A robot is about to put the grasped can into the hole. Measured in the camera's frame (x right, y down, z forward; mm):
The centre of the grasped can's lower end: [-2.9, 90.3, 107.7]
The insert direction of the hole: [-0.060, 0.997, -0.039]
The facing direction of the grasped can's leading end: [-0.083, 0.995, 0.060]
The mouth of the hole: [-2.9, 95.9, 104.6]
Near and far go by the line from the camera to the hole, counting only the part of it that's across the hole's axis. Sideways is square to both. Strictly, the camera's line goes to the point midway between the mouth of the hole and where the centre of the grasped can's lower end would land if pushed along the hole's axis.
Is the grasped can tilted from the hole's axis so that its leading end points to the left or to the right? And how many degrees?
1° left

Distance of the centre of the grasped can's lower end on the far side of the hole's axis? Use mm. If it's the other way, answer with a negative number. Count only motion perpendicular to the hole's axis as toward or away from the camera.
2.8

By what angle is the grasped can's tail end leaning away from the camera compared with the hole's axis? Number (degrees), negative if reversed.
-6

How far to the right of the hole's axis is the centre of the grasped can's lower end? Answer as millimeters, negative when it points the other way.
-0.4
